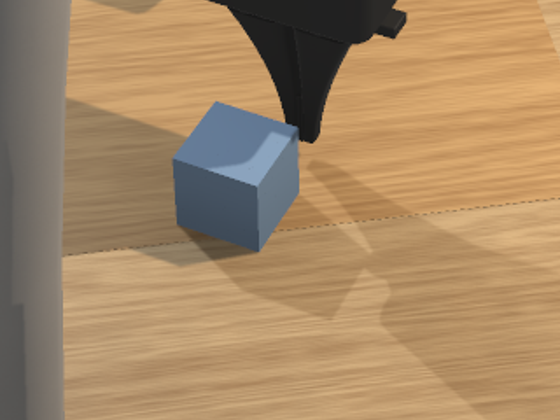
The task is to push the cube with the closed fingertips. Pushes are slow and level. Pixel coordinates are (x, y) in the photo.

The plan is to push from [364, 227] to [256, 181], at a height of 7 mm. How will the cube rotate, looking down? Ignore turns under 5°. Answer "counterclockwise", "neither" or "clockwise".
counterclockwise

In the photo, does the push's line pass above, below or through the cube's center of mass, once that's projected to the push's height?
Above it

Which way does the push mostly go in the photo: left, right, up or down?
left
